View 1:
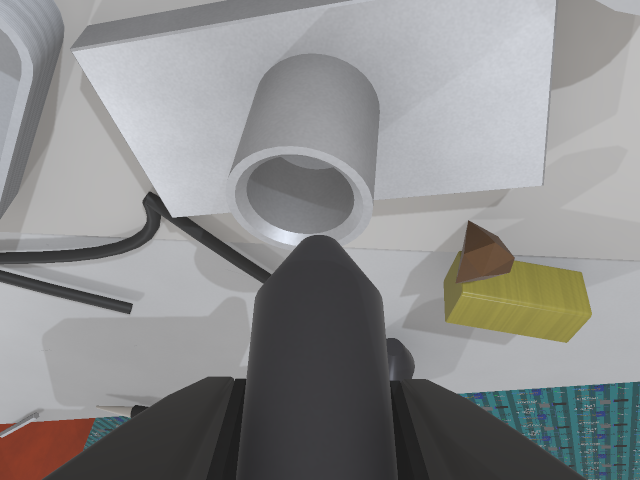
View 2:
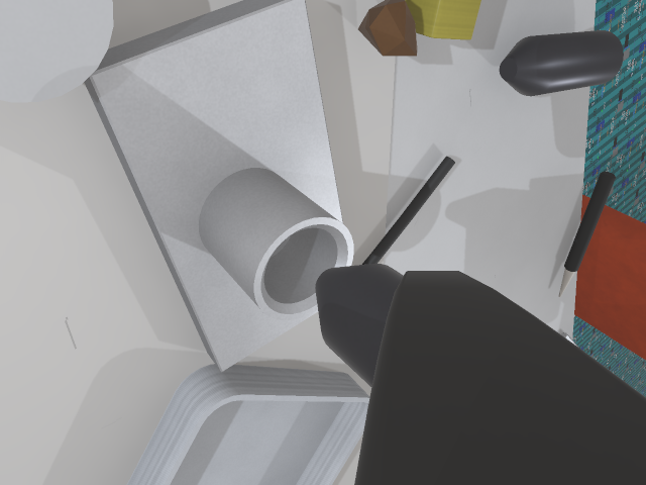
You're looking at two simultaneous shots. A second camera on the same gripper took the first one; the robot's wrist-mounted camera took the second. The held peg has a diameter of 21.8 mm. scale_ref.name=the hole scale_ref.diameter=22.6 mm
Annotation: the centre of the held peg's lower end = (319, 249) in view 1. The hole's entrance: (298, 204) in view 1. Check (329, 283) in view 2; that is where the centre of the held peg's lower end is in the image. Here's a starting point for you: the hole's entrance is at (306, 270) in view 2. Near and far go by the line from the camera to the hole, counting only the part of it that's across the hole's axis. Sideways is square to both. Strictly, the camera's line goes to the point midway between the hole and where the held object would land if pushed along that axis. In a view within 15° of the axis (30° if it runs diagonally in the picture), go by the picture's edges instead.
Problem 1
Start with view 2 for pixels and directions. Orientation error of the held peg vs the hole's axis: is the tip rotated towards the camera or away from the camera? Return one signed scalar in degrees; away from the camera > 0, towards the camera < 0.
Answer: 5.6
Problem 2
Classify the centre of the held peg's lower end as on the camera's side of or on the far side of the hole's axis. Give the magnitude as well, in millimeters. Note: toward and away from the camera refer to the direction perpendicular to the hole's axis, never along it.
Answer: 6.2 mm to the camera's side
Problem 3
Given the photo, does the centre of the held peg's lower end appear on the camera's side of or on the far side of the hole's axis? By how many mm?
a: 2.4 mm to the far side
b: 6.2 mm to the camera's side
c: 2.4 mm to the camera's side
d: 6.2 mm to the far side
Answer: b
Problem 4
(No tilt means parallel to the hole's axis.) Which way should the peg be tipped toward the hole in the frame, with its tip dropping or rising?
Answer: rising
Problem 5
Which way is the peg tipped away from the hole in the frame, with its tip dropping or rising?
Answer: dropping
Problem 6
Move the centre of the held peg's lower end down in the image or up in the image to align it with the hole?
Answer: down
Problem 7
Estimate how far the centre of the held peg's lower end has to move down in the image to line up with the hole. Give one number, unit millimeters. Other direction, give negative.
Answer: 1.5
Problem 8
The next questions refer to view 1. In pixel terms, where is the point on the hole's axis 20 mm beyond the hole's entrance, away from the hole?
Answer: (283, 281)
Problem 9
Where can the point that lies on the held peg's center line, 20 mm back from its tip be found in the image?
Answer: (318, 342)
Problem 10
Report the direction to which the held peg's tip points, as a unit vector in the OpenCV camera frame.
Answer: [0.00, -0.74, 0.67]
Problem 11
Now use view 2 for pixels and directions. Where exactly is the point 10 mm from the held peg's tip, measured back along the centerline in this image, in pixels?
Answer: (354, 303)
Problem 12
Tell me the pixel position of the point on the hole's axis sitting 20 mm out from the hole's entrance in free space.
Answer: (353, 313)
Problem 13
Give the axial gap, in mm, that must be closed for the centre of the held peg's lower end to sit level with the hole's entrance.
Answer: 13.7 mm
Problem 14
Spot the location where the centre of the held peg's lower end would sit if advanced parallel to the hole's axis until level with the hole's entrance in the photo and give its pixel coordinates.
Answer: (298, 254)
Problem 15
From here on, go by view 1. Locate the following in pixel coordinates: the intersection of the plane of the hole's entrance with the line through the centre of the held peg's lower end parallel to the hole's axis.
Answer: (327, 197)
